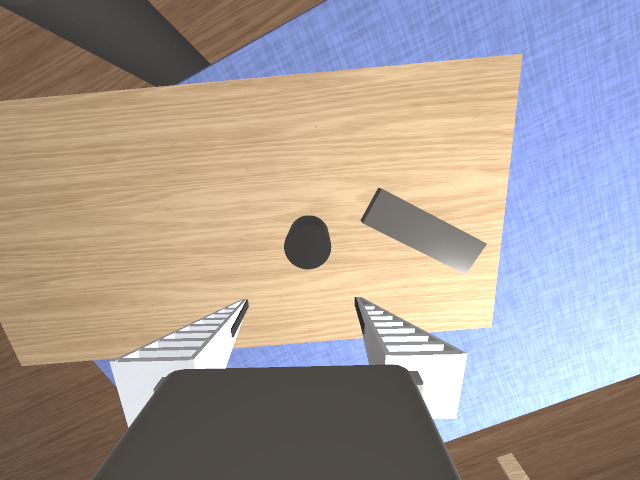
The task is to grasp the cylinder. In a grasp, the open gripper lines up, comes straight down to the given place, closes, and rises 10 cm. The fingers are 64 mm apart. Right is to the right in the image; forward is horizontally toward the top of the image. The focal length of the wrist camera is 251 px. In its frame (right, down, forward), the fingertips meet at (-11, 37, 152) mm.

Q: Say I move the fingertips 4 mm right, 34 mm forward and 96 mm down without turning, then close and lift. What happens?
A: A finger catches its edge, and pushes it aside.
